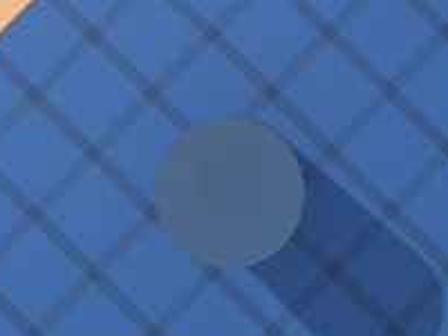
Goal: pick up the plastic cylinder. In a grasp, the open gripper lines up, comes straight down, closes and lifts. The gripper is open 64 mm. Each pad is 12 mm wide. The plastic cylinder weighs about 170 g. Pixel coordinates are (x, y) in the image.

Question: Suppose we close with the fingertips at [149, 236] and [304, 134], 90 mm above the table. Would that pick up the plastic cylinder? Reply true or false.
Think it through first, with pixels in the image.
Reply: Way in: clear.
Between the pads: nothing. They close 3 mm short of it.
Answer: false
